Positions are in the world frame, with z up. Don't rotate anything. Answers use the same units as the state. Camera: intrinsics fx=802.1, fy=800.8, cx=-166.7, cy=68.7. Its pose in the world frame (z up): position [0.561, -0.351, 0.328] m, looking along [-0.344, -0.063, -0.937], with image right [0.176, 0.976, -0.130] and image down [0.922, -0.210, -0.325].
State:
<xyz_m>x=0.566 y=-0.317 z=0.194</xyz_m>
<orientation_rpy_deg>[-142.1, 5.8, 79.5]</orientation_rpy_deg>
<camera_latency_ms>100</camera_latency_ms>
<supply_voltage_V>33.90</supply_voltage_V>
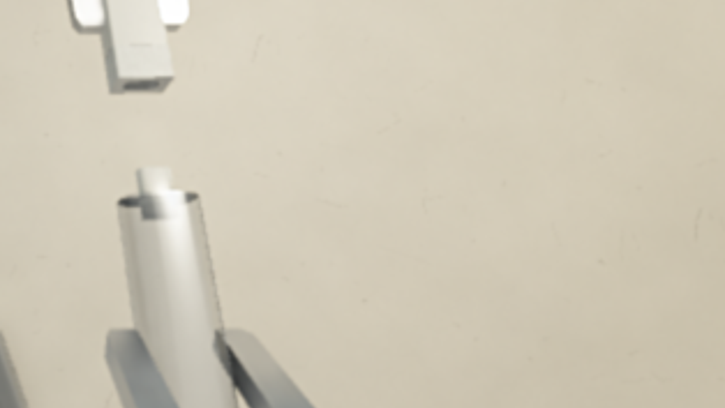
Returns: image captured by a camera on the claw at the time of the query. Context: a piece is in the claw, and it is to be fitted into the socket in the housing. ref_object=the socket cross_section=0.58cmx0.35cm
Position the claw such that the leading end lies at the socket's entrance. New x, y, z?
x=0.552 y=-0.314 z=0.194
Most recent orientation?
[-142.1, 5.8, 79.5]
